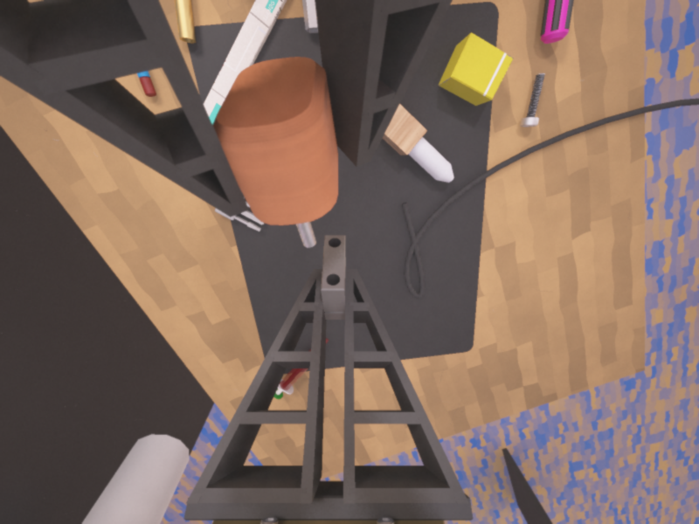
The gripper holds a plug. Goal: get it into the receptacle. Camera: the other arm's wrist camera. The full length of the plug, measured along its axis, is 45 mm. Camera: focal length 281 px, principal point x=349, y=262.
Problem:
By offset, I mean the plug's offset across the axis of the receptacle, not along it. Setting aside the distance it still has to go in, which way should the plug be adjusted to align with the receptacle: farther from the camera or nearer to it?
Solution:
Nearer
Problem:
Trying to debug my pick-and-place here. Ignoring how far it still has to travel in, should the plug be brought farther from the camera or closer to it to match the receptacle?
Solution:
Closer
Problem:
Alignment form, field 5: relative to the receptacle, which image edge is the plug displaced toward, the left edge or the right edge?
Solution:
Left edge
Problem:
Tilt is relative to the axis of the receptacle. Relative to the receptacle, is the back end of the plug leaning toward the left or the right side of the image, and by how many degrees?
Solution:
Toward the left side, 6 degrees
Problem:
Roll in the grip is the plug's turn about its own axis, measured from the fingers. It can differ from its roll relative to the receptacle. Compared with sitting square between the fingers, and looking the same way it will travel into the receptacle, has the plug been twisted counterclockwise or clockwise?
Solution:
clockwise
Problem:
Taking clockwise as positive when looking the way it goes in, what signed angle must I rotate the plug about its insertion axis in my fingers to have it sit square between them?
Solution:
-29°
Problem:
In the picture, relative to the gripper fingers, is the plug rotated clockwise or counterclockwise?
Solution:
It's rotated clockwise.
